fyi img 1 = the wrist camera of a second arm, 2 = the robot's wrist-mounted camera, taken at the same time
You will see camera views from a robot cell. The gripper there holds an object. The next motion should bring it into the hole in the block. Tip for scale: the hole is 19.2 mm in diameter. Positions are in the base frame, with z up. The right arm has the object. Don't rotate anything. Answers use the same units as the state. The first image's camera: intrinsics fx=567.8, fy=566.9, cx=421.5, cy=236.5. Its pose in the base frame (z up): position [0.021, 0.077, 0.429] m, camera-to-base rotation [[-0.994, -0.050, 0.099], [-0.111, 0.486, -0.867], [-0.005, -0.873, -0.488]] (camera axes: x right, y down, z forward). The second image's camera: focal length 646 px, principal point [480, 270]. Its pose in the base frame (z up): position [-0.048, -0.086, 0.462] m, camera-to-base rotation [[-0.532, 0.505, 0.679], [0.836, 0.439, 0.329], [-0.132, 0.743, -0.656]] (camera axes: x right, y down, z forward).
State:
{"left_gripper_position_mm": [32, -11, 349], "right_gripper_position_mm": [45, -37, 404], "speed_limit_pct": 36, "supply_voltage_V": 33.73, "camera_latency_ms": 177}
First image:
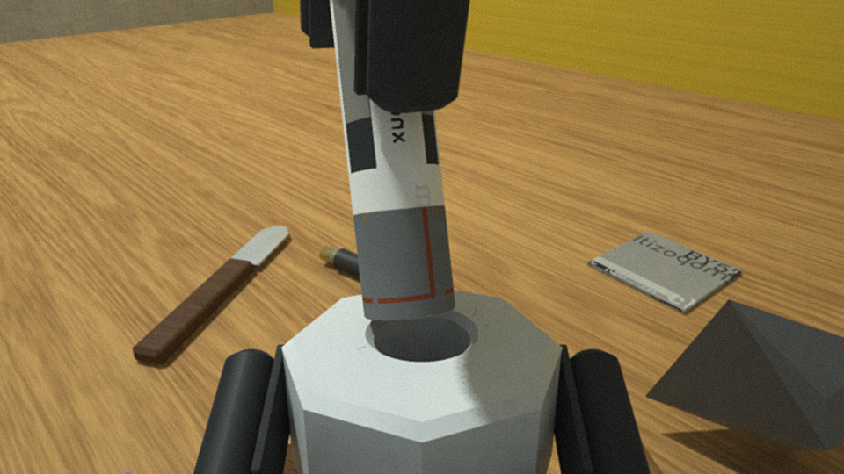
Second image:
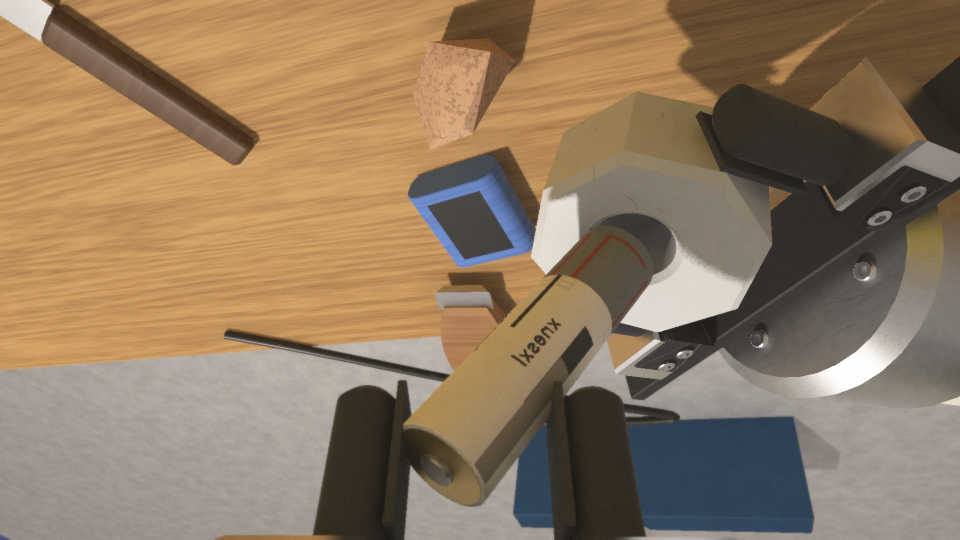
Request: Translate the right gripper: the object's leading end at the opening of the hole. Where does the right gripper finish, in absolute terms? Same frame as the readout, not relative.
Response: [42, -34, 401]
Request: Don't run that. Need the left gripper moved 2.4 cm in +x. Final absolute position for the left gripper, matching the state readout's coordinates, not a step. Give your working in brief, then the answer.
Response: Now at [32, -11, 349]
Move by [24, 0, 0]
x: 32 + 24 = 56
y: -11 + 0 = -11
z: 349 + 0 = 349
=> [56, -11, 349]
